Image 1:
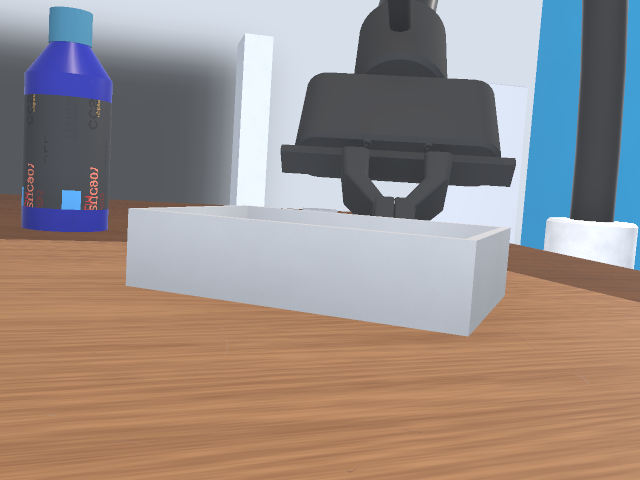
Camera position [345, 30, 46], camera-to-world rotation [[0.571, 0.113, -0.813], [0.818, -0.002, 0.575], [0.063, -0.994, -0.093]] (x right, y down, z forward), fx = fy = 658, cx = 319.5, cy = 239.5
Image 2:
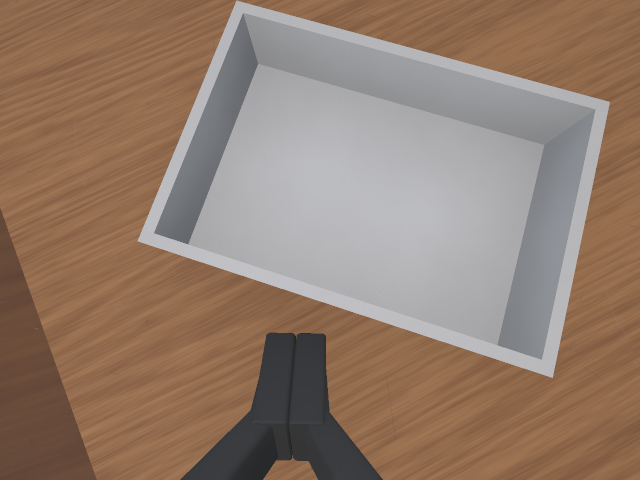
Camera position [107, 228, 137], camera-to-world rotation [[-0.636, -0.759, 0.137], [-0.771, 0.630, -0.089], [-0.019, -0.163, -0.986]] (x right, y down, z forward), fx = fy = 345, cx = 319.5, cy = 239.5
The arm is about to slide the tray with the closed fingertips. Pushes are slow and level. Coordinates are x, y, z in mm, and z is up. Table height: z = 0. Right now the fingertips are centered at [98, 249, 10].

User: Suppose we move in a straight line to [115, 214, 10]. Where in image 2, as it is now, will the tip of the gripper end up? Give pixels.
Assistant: [342, 255]

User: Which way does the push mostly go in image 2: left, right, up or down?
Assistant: up

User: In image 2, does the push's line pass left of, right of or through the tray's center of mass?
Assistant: Through it

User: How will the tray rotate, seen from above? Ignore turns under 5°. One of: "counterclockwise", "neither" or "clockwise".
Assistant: neither

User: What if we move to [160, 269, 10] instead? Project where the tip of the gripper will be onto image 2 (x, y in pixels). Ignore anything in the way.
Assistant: [151, 256]

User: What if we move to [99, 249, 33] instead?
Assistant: [288, 364]
